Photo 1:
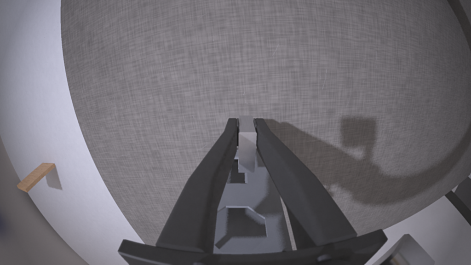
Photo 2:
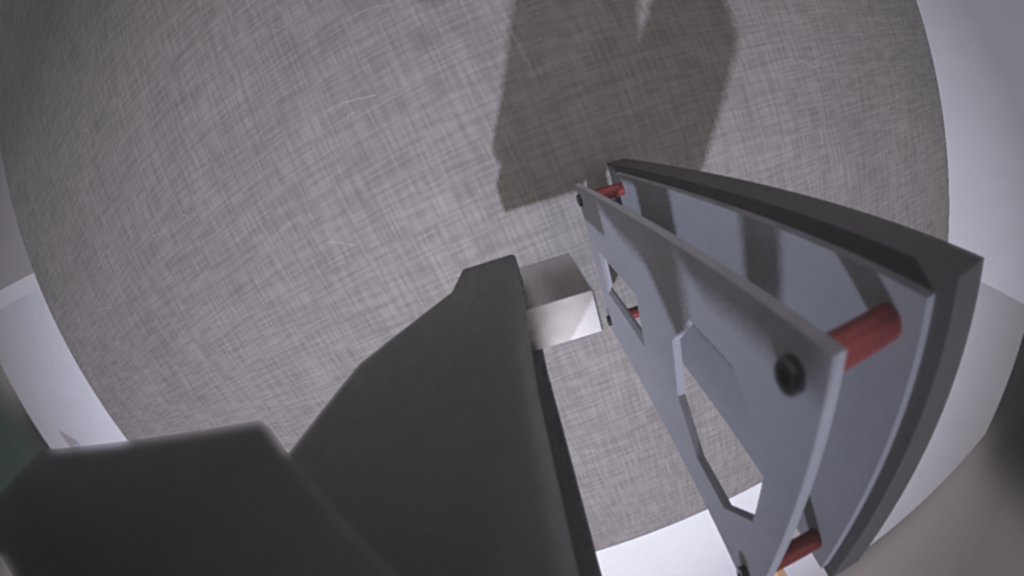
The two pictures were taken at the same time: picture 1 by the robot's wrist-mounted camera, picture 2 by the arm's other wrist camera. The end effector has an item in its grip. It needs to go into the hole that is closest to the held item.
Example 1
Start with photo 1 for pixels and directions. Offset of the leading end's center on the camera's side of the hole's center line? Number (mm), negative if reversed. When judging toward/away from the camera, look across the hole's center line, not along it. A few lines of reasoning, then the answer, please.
Photo 1: leading end at [245, 160], hole at [237, 168]
Photo 2: leading end at [584, 286], hole at [619, 293]
Let g be the gap along the axis, d the offset away from photo 1's camera, and s the offset to the right in photo 1
s ≈ 7.0 mm
In photo 1 it looks 7.3 mm out along the axis: 0.81 g + 0.58 d - 0.02 s = 7.3
In photo 2 it looks 9.6 mm out along the axis: 0.98 g + 0.16 d - 0.08 s = 9.6
Solving: g = 10.7 mm, d = -2.1 mm
Final answer: 2.1

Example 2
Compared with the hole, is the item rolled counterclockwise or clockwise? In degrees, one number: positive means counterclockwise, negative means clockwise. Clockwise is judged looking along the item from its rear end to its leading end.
1
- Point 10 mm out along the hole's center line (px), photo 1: [237, 159]
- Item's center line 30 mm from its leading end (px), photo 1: [246, 128]
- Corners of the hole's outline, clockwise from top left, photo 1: [231, 157], [244, 157], [245, 182], [229, 182]
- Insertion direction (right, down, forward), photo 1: [0.00, 0.92, 0.40]
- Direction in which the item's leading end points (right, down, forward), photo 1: [0.00, 0.92, 0.40]
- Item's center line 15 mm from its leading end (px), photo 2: [538, 300]
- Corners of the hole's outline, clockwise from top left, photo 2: [601, 258], [634, 298], [641, 338], [608, 290]
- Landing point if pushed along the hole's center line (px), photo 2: [617, 276]
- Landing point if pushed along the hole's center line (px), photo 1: [245, 170]
